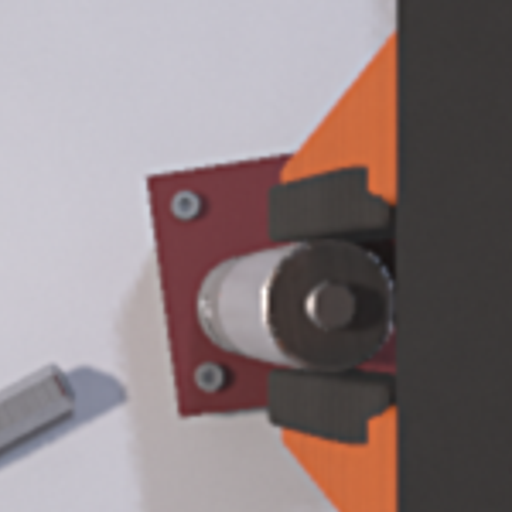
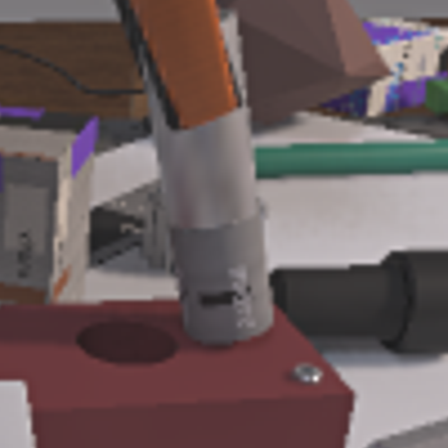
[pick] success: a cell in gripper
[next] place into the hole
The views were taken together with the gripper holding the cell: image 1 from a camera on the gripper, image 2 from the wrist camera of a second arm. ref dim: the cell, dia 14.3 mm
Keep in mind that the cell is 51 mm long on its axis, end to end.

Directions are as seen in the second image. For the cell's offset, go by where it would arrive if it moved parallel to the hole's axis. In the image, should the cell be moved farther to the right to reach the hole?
No
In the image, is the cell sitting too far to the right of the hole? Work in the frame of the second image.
Yes
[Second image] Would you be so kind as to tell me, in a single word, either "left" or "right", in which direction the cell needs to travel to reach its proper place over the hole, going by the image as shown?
left
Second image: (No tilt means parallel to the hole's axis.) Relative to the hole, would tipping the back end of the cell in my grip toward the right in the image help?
Yes
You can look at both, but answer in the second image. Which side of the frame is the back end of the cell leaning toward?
Left
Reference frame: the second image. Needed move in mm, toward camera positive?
7.2 mm
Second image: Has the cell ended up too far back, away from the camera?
Yes
